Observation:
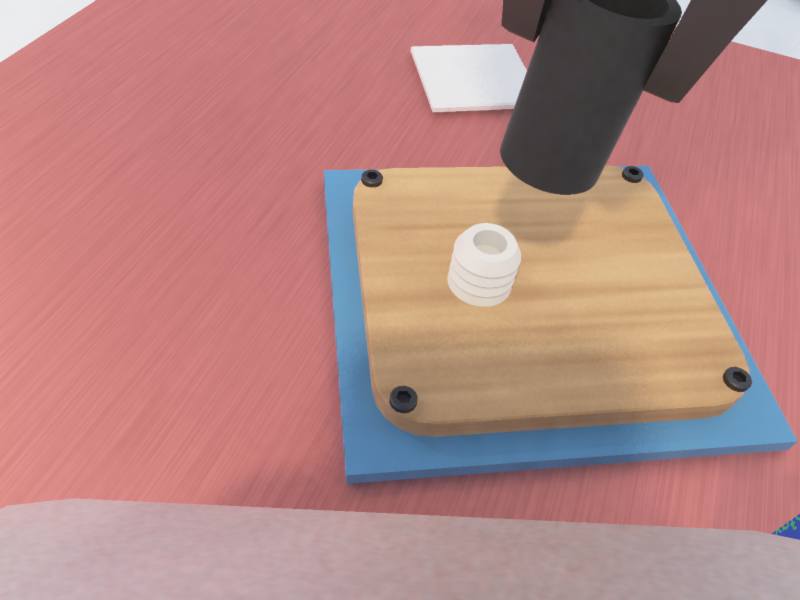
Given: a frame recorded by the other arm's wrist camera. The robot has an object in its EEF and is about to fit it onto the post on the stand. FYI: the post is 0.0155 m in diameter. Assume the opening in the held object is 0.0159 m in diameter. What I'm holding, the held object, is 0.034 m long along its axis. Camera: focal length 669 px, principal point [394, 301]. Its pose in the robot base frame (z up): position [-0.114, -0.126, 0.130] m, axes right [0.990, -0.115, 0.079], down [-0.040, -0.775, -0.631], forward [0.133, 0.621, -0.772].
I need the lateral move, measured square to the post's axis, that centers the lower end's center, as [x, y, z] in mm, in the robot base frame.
[-7.0, 1.3, 0.0]

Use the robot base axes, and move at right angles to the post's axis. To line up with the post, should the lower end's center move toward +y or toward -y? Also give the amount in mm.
+y, 1.3 mm

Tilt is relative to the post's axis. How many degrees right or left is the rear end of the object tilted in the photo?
5° right.

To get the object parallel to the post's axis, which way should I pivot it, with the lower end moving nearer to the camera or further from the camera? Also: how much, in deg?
further, 3 deg

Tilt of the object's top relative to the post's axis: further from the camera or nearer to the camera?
further

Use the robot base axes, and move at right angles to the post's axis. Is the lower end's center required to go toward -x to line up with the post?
yes

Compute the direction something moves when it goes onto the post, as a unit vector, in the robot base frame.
[0.00, 0.00, -1.00]

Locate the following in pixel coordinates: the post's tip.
[490, 242]

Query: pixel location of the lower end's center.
[548, 162]

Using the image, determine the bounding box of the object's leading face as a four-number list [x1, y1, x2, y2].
[499, 131, 597, 196]

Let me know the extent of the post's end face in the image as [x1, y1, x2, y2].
[463, 223, 516, 261]

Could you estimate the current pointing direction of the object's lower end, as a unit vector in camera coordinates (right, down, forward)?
[-0.17, 0.65, 0.74]

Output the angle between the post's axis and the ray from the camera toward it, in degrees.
46 deg

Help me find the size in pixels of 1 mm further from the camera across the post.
3.1

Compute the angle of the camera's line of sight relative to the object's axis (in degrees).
57 deg

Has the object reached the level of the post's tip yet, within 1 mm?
no

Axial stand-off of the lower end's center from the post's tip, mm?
23.6 mm

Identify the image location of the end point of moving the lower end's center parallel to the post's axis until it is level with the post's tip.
[521, 245]

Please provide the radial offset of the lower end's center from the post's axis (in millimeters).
7.2 mm
